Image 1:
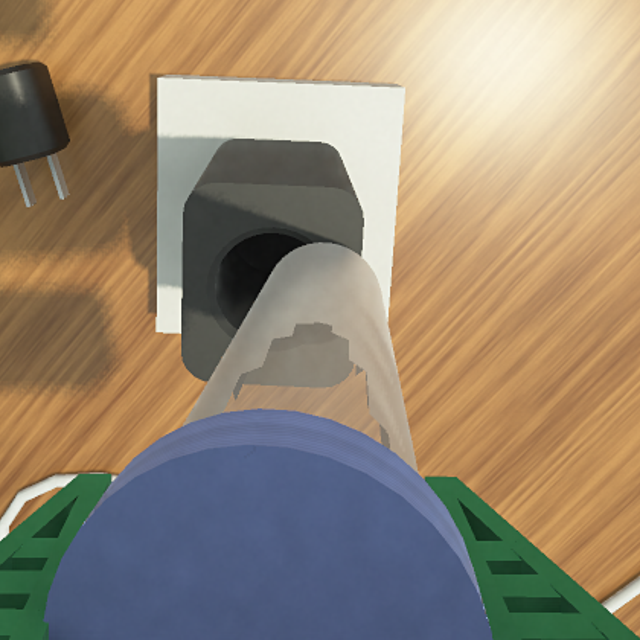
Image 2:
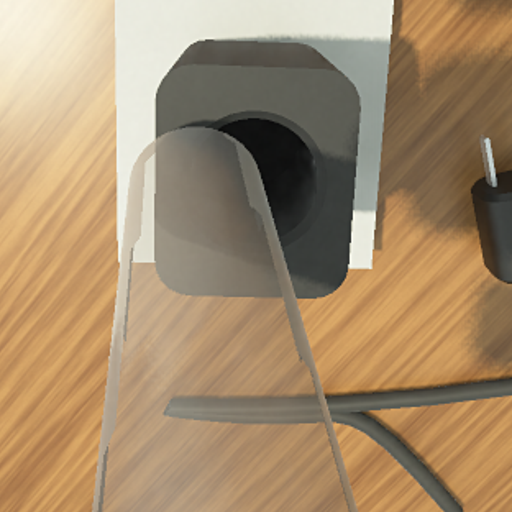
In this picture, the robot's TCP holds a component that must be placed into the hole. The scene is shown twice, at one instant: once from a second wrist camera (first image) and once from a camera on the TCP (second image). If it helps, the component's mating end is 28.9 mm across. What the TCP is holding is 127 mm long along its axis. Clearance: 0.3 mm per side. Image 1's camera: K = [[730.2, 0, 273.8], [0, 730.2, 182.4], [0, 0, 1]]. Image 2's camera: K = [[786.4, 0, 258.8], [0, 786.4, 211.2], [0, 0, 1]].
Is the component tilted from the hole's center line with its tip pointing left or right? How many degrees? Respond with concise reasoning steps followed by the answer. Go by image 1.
Tip at [323, 299]
50 mm back along its center line: [313, 360]
If it were straight, that would be at [335, 399]
The difference has a component of 21.5 px left
At about 5.54 px/mm, that's 21.5 / 5.54 = 3.9 mm
Its tail end leans asin(3.9 / 50) = 4° that way, so its tip points right
Final answer: 4 deg right
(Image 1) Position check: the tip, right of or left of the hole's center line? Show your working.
Tip at [323, 299], hole at [271, 290]
Gap along the axis ≈ 5.0 mm
Pushed straight in, it lands at [322, 292]
Its miss has a component of 50.6 px right
Scale that way ≈ 3.92 px/mm
Offset = 50.6 / 3.92 = 12.9 mm
Final answer: right
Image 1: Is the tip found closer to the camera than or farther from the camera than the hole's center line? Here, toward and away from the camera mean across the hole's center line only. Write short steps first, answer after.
Image 1: tip at [323, 299], hole at [271, 290]
Image 2: tip at [195, 188], hole at [253, 184]
Let g be the gap along the axis, d the offset away from image 1's camera, and s the offset to the right in image 1
s ≈ 12.9 mm
In image 1 it looks 1.3 mm out along the axis: 0.35 g + 0.93 d - 0.09 s = 1.3
In image 2 it looks -0.1 mm out along the axis: 0.25 g - 0.97 d - 0.04 s = -0.1
Solving: g = 4.8 mm, d = 0.8 mm
Final answer: farther
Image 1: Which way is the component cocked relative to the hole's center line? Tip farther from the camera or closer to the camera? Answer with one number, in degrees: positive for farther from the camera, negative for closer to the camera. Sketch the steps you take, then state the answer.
Tip at [323, 299]
50 mm back along its center line: [313, 360]
If it were straight, that would be at [335, 399]
The difference has a component of 37.2 px closer to the camera
At about 5.11 px/mm, that's 37.2 / 5.11 = 7.3 mm
Its tail end leans asin(7.3 / 50) = 8° that way, so its tip points farther from the camera
Final answer: 8
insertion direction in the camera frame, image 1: [0.02, -0.20, 0.98]
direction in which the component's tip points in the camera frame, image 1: [0.10, -0.06, 0.99]
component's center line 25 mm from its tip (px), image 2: [199, 238]
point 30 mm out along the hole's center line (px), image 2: [256, 223]
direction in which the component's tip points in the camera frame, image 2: [-0.11, -0.41, 0.90]
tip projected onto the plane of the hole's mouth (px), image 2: [196, 182]
